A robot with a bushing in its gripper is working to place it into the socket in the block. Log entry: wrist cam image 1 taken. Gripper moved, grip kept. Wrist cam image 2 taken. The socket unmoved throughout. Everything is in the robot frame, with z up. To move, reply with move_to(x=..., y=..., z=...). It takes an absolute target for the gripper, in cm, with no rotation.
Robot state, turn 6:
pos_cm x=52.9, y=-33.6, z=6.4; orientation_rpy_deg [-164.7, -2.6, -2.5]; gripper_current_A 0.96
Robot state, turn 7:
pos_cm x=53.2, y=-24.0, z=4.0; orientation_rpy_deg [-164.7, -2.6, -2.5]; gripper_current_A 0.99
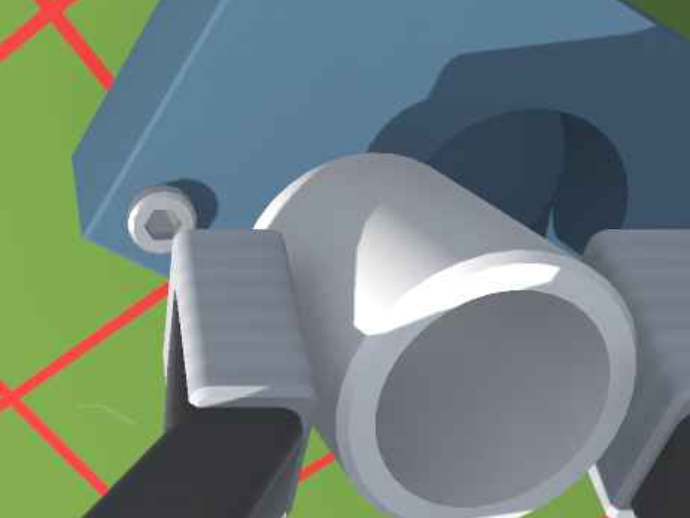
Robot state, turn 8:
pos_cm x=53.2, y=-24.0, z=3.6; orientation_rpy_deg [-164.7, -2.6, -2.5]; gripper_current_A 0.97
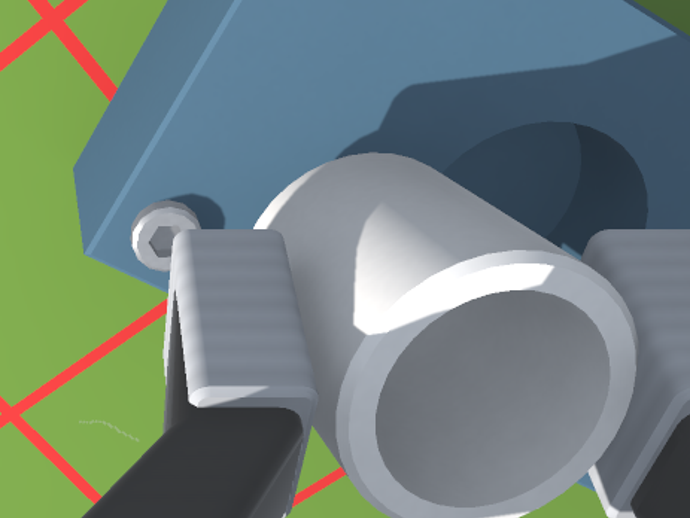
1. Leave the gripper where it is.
move_to(x=53.2, y=-24.0, z=3.6)
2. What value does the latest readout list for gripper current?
0.97 A
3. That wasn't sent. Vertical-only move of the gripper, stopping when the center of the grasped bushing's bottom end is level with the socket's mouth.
move_to(x=53.2, y=-24.0, z=3.2)
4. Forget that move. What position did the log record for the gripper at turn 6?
x=52.9, y=-33.6, z=6.4
